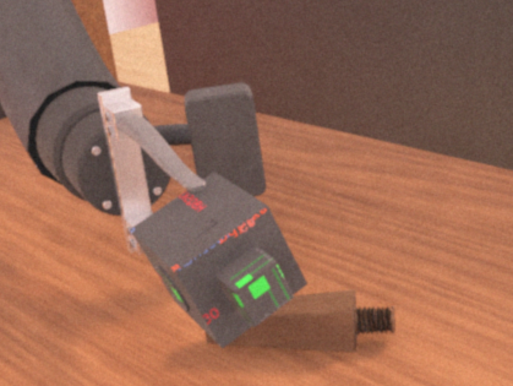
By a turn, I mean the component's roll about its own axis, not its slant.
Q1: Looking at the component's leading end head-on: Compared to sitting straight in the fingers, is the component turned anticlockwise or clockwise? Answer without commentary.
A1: Anticlockwise
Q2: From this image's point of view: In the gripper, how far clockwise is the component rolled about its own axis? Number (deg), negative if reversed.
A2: -19
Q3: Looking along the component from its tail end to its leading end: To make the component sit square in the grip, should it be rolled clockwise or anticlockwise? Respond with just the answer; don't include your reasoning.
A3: Anticlockwise
